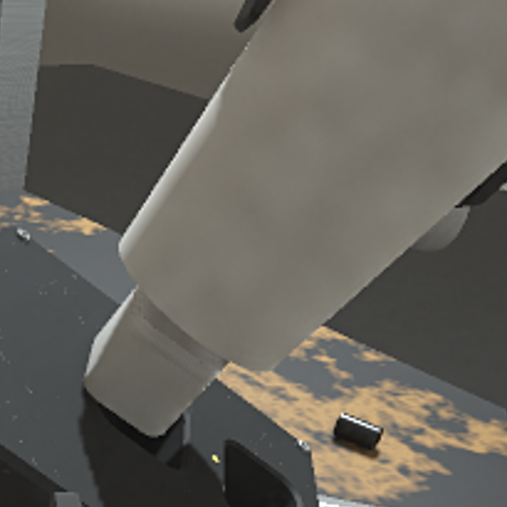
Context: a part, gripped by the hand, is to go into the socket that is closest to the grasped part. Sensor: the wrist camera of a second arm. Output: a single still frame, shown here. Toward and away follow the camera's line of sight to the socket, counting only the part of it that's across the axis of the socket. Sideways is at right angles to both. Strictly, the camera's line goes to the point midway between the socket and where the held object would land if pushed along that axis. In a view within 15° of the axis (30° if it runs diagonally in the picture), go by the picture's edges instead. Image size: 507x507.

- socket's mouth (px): (146,409)
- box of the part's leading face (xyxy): [81, 338, 162, 443]

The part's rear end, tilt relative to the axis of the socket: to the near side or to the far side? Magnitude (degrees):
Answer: 1° to the far side
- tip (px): (124,388)
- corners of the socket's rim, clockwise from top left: (113,351), (188,406), (183,475), (98,413)

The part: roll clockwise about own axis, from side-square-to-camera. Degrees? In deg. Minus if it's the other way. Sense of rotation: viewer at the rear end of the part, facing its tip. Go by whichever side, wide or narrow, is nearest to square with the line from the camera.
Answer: -13

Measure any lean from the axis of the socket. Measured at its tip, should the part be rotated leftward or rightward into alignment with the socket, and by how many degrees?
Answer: Leftward, 2°

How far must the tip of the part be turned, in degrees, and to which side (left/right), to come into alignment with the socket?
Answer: 2 degrees, left
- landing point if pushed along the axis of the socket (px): (121,391)

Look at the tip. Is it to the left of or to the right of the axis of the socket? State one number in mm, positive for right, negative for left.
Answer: -7
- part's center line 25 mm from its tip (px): (194,306)
